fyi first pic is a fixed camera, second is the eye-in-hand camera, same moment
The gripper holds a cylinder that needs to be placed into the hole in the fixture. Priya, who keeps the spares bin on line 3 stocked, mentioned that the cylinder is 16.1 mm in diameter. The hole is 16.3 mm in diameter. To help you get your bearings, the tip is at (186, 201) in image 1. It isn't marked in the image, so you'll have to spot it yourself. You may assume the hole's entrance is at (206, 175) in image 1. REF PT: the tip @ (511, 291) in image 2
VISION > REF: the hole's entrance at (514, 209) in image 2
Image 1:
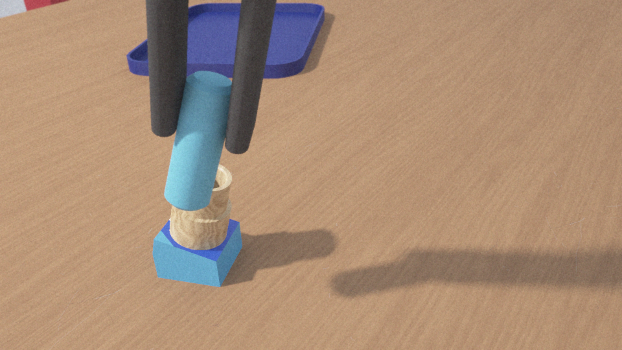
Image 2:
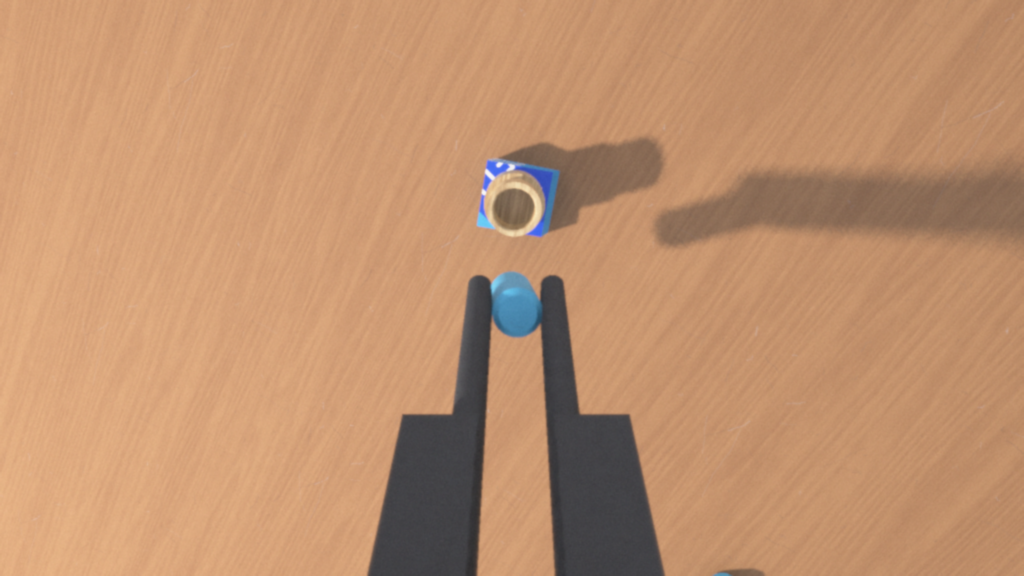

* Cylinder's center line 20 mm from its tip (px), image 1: (197, 152)
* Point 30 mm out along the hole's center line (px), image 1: (215, 112)
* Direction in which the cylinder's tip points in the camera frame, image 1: [-0.28, 0.85, 0.45]
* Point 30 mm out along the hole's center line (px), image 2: (514, 222)
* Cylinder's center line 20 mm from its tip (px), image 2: (513, 300)
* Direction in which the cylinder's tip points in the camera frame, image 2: [-0.05, -0.15, 0.99]
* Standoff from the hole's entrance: 9.2 mm
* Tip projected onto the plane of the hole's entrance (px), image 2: (511, 285)
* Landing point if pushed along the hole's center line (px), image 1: (184, 220)
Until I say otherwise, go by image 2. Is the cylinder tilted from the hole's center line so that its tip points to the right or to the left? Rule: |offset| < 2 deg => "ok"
Left
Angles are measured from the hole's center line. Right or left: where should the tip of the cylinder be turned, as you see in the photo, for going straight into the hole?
right
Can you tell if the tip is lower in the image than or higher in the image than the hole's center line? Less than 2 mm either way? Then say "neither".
Lower
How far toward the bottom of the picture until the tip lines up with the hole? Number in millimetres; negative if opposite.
-30.2
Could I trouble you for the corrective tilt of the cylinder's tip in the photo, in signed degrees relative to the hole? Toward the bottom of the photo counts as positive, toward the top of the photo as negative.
-7°
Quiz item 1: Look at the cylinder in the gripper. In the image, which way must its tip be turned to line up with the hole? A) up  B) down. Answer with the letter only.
A
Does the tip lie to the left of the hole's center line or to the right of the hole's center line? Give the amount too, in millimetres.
1.3 mm left
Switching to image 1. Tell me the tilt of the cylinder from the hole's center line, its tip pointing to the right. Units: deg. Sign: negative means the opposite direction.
-4
